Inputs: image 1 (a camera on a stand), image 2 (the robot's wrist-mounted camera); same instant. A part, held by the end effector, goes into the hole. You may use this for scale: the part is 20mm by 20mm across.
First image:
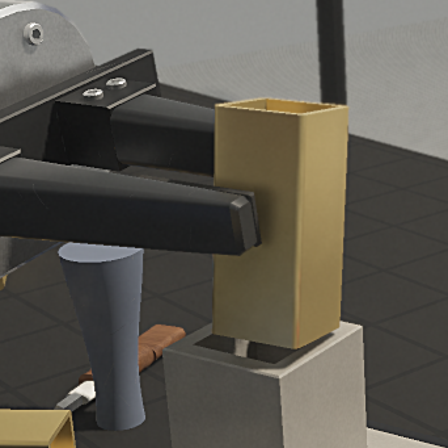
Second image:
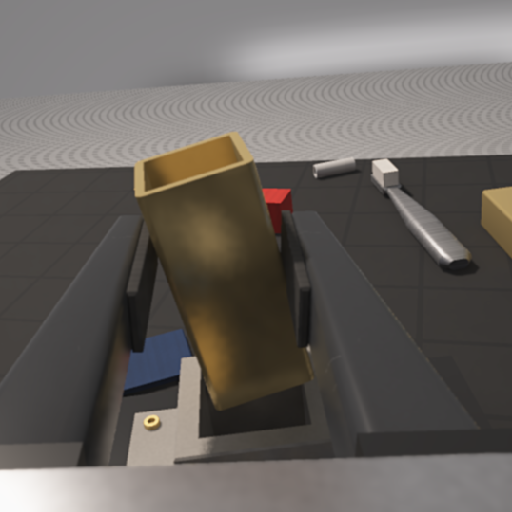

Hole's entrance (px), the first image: (263, 336)
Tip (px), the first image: (276, 329)
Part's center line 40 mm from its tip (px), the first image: (282, 133)
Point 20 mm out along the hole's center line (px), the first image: (257, 245)
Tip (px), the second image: (256, 364)
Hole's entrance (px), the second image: (251, 393)
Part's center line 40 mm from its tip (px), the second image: (199, 189)
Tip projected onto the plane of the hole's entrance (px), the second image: (258, 376)
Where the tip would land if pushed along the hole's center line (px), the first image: (277, 343)
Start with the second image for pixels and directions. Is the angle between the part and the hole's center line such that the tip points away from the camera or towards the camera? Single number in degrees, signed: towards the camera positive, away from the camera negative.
1
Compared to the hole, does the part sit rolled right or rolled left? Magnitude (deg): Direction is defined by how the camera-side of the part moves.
Right, 7°
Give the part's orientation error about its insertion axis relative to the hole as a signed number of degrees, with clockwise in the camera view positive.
-7°
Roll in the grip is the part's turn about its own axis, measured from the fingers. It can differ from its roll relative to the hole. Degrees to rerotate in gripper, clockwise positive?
+7°
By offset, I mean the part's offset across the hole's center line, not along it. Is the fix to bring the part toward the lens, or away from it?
Toward the lens, 4.8 mm.
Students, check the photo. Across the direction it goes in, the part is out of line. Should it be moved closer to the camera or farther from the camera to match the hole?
Closer
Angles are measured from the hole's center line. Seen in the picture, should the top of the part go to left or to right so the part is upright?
right
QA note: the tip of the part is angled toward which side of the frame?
Right
